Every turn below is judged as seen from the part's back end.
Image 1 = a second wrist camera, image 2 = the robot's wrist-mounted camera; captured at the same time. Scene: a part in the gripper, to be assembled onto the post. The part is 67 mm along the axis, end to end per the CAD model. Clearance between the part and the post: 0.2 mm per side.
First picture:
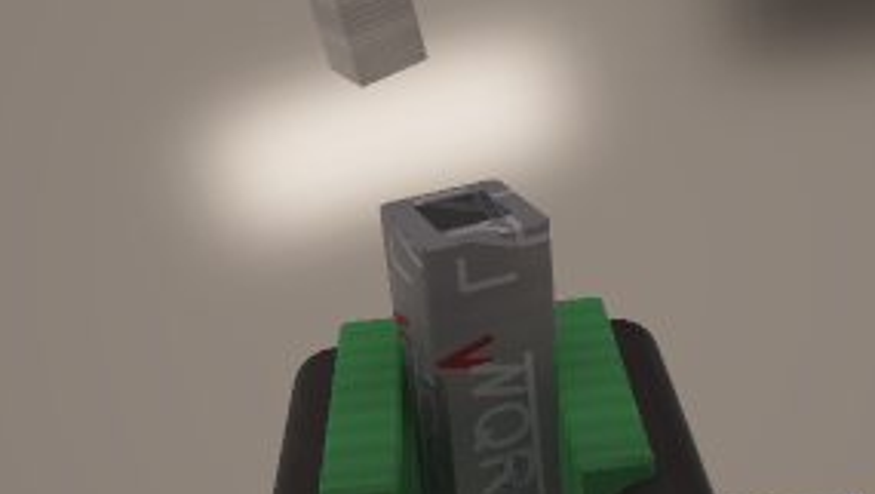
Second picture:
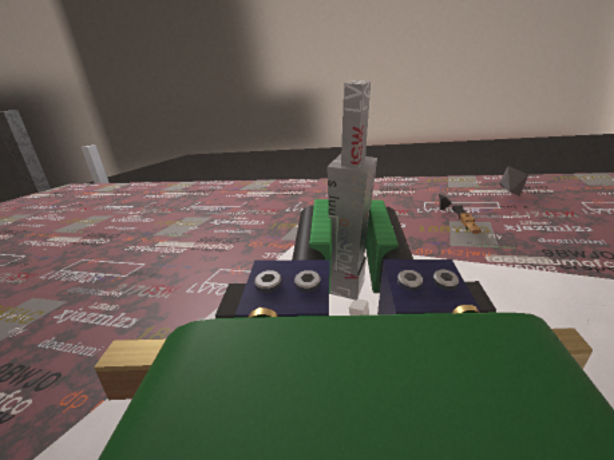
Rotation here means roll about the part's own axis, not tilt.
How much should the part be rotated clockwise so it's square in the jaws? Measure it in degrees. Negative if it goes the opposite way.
-19
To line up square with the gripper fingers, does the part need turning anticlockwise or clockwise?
anticlockwise
